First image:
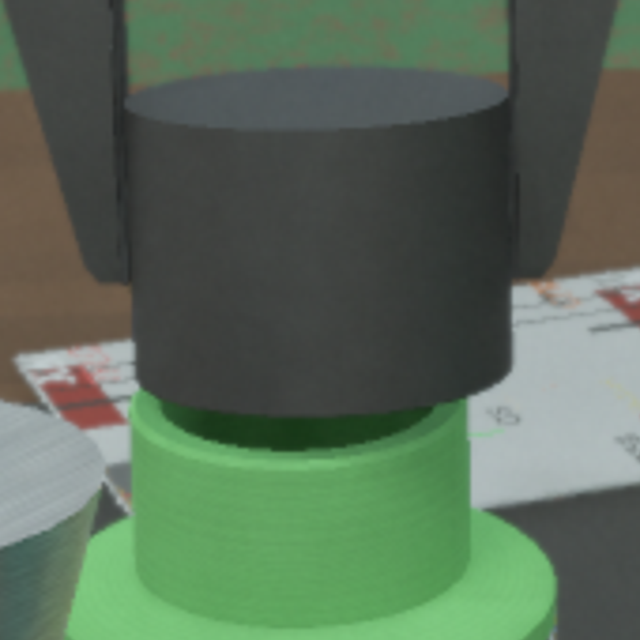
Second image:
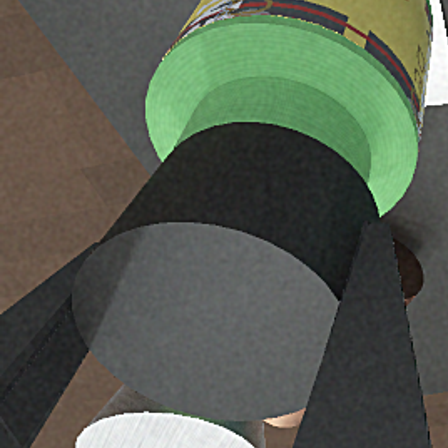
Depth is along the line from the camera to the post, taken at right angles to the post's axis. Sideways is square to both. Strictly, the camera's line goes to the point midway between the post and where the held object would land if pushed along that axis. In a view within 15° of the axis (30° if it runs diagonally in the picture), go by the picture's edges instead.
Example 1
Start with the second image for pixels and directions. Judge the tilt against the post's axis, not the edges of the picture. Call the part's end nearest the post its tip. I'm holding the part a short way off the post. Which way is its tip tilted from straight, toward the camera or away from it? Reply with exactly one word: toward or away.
away
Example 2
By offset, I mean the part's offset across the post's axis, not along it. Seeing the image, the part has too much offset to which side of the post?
The right
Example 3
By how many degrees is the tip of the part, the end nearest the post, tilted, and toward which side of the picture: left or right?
4.4° to the right
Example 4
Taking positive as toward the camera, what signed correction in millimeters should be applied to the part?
-1.8 mm
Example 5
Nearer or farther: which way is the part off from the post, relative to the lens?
Nearer
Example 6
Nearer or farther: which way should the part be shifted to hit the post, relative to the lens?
Farther
